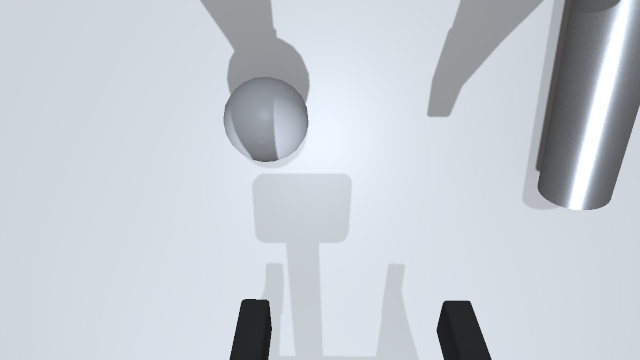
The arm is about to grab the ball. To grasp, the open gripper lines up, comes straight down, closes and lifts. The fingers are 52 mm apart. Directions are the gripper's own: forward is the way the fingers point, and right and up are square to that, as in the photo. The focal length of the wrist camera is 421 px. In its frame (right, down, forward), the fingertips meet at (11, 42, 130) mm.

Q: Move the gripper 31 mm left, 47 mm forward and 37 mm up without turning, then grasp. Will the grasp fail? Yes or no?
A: Yes

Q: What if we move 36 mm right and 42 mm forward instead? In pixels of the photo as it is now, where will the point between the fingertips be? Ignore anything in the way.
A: (440, 228)

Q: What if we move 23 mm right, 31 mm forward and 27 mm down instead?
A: (404, 297)

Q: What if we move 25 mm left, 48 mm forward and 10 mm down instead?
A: (287, 236)

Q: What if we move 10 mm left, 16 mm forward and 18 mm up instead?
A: (324, 237)
